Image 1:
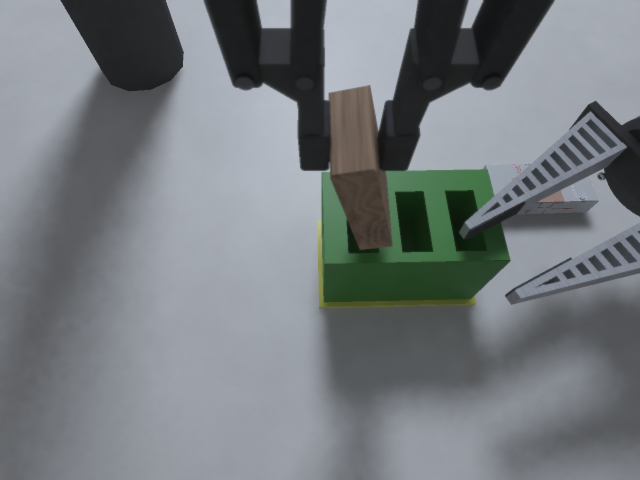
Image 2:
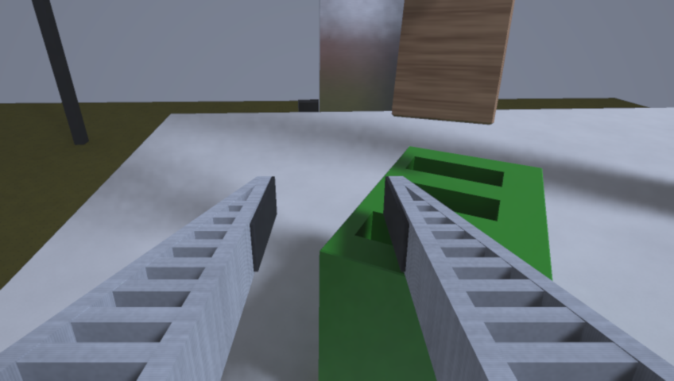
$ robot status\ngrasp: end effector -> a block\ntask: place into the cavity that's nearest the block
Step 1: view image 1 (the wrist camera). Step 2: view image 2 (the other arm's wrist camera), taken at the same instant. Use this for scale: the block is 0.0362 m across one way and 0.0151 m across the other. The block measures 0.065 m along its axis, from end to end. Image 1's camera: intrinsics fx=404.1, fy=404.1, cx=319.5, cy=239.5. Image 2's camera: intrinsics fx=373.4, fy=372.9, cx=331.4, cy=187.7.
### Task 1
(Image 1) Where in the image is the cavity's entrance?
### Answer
(361, 221)

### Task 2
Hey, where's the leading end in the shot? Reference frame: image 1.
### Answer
(374, 213)

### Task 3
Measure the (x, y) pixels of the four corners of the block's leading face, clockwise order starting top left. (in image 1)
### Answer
(358, 184), (385, 181), (390, 245), (361, 248)

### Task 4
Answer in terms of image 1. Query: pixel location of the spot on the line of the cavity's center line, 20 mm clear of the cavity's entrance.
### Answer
(365, 201)

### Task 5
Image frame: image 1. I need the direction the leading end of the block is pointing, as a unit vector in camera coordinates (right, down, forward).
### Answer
[0.24, 0.39, 0.89]

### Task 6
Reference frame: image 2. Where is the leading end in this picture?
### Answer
(442, 120)

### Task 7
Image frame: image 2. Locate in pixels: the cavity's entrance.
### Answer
(454, 170)

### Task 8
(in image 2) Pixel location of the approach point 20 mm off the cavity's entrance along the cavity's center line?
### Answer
(463, 122)

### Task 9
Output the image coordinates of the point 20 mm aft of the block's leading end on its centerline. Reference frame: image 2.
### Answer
(449, 66)

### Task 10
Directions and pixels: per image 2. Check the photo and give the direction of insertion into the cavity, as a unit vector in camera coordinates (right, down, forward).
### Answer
[-0.02, 0.90, 0.44]

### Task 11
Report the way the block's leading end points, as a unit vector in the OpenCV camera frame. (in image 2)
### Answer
[-0.08, 0.97, 0.21]

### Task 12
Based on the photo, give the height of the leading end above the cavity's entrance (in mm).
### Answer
21 mm

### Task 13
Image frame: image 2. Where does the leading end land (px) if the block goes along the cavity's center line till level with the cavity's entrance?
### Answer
(434, 170)

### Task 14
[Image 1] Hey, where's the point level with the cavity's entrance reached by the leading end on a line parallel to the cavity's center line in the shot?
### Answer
(369, 233)

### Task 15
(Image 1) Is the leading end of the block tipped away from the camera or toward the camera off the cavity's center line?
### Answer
away

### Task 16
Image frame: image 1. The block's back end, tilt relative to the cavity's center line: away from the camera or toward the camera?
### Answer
toward

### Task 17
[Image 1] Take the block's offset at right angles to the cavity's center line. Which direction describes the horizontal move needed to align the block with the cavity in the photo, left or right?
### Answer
Left

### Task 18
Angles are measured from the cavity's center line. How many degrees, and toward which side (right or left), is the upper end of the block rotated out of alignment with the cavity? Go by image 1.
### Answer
13° to the left

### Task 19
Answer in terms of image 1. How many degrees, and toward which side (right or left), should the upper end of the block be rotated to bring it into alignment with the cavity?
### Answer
13° to the right

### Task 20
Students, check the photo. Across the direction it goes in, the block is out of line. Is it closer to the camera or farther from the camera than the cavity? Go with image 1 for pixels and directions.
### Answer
Closer

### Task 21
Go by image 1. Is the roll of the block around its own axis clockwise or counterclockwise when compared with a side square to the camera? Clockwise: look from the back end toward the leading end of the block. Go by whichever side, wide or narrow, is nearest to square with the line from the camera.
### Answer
clockwise

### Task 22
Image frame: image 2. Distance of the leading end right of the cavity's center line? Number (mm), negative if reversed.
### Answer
-8

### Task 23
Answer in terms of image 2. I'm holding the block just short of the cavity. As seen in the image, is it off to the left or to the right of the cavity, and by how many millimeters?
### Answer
To the left, 8 mm
